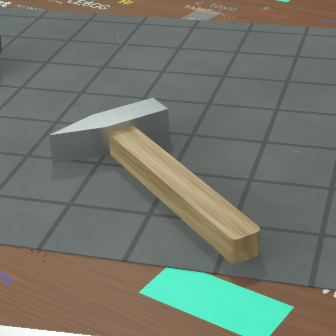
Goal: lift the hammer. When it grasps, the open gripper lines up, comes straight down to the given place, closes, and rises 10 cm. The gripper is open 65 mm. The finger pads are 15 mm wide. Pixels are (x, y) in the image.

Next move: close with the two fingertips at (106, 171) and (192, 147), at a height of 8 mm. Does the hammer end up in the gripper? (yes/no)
yes
